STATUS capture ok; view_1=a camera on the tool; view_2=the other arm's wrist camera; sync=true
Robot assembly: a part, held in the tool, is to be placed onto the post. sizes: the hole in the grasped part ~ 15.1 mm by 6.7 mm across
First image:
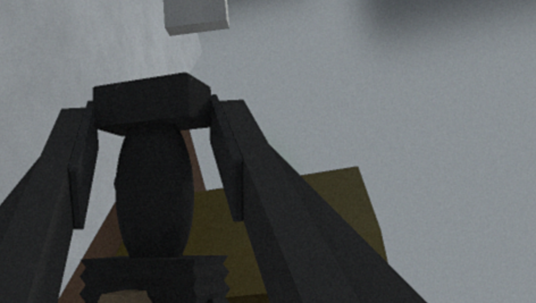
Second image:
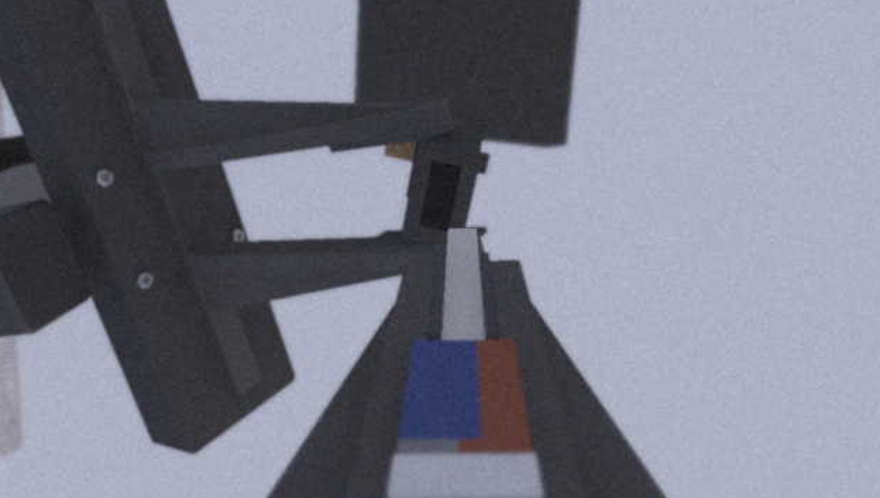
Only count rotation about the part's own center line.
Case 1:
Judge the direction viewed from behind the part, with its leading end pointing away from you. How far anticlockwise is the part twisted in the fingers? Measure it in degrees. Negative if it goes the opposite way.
+26

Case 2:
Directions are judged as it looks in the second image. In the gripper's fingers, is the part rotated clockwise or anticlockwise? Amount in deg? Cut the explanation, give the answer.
26 deg clockwise

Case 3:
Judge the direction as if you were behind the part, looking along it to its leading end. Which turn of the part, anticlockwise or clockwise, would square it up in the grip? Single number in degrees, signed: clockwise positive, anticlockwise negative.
+26

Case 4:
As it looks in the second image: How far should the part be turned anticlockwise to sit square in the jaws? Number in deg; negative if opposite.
+26
